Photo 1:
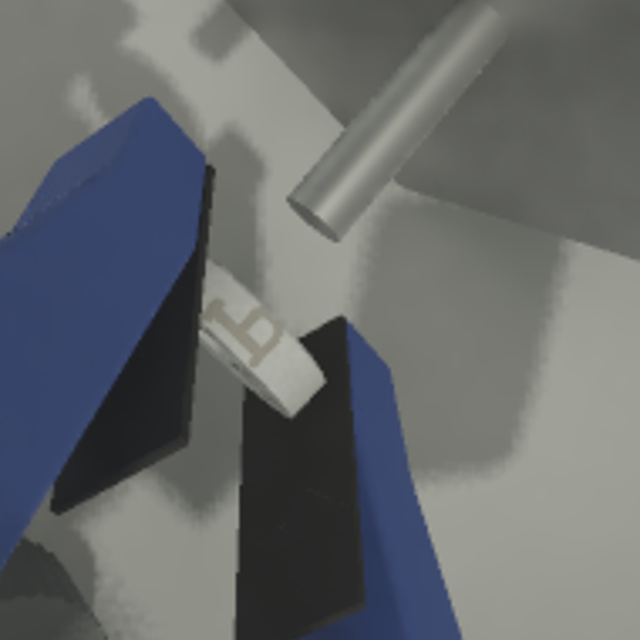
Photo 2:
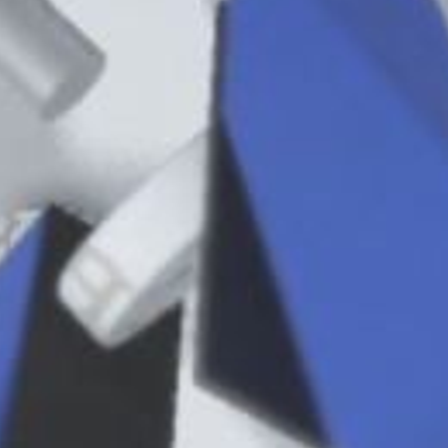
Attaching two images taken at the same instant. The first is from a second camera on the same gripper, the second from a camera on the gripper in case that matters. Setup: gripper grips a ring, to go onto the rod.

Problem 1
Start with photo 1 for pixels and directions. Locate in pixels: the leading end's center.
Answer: (245, 305)

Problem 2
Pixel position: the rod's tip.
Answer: (312, 220)

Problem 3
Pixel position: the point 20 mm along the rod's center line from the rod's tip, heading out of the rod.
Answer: (181, 376)

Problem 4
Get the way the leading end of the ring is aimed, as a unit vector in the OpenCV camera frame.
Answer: [0.68, -0.71, 0.16]

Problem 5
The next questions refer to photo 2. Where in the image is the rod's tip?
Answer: (74, 88)

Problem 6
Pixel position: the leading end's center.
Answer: (172, 192)

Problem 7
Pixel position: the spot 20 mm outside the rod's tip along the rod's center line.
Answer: (271, 277)

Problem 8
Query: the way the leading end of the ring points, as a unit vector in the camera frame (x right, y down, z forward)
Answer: [-0.68, -0.72, 0.15]

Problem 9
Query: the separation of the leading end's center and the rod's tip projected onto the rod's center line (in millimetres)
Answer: 11 mm

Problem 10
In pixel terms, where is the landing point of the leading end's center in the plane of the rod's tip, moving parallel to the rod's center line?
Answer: (67, 91)

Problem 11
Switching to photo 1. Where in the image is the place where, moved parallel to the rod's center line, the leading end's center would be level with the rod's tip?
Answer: (315, 221)

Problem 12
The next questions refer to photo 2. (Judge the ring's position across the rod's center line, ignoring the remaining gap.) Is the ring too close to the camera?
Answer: Yes.

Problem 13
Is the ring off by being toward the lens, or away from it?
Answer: Toward the lens, 1 mm.

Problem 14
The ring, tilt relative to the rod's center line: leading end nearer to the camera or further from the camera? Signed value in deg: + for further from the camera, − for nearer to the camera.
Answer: -2.2

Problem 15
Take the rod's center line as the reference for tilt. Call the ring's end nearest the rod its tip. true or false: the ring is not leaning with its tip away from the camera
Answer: true

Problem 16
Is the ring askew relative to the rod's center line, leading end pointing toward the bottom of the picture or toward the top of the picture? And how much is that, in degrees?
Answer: up, 3.6°

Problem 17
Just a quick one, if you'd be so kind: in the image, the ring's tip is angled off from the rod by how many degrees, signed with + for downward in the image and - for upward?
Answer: -3.6°
